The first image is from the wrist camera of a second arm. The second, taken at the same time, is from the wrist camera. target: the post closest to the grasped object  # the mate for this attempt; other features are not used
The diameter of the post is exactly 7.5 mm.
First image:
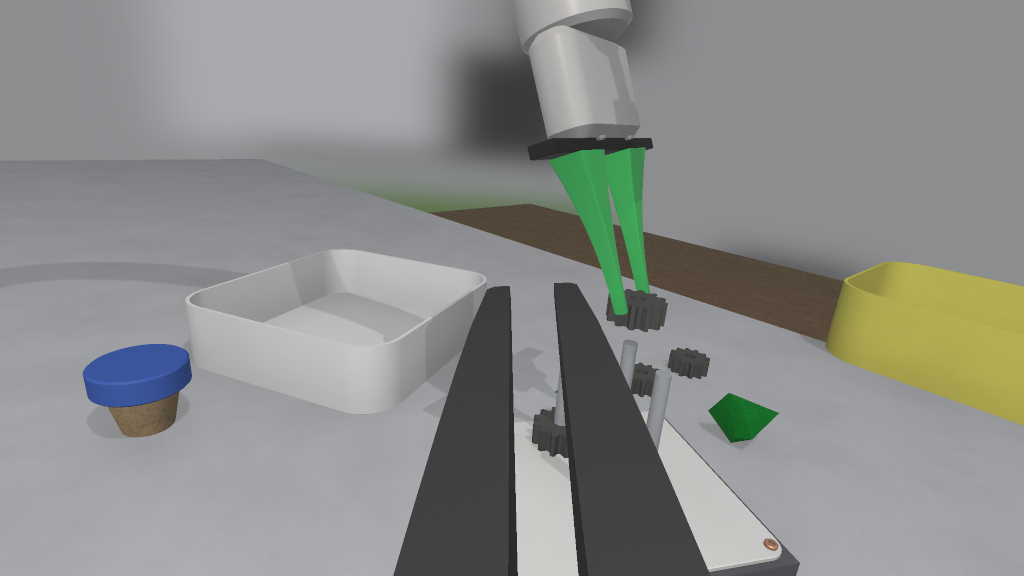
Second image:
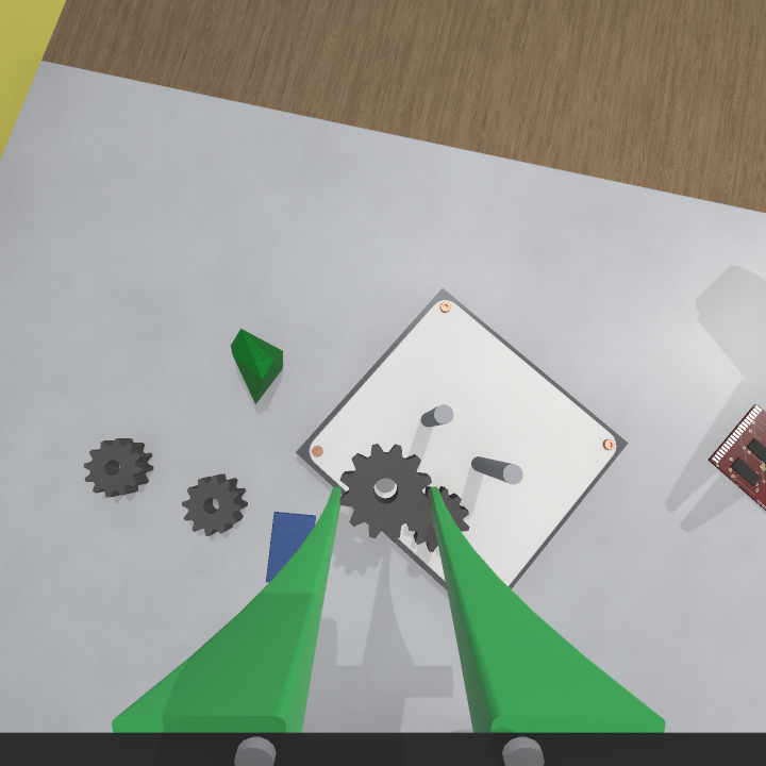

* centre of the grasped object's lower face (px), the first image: [634, 320]
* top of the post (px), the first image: [630, 342]
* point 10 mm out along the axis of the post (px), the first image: [633, 325]
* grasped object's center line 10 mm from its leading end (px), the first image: [637, 302]
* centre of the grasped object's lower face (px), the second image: [385, 486]
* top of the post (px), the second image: [385, 482]
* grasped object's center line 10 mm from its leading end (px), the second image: [385, 490]
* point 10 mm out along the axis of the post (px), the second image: [385, 485]
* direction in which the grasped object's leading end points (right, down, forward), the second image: [0.00, 0.12, 0.99]
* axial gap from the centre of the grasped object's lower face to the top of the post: 13 mm
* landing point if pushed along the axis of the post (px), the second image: [385, 482]
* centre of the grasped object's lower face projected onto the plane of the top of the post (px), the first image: [630, 342]

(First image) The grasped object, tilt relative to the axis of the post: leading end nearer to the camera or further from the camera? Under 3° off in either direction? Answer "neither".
neither
